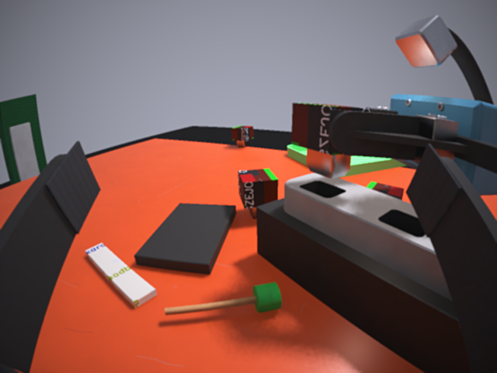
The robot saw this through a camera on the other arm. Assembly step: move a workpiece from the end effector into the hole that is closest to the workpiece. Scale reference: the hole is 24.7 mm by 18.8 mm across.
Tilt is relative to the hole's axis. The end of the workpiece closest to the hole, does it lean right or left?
It leans left.
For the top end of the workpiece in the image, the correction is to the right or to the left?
left
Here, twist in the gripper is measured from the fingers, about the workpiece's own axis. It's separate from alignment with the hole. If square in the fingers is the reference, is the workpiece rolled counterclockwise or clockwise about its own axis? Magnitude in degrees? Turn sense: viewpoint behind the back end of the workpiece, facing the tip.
28 degrees counterclockwise
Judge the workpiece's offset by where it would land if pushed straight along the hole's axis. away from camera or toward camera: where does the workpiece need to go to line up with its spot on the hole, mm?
away from camera, 3.7 mm
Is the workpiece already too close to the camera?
Yes
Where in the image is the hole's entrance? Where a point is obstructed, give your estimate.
[322, 188]
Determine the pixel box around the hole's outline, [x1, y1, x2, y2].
[296, 179, 348, 199]
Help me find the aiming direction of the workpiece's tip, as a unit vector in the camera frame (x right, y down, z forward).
[-0.01, 0.95, 0.32]
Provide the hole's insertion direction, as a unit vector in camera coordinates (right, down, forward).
[0.03, 0.93, 0.36]
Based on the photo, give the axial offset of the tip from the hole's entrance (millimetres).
11.0
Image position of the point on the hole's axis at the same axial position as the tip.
[323, 170]
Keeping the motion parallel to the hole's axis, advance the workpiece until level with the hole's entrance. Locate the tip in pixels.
[325, 191]
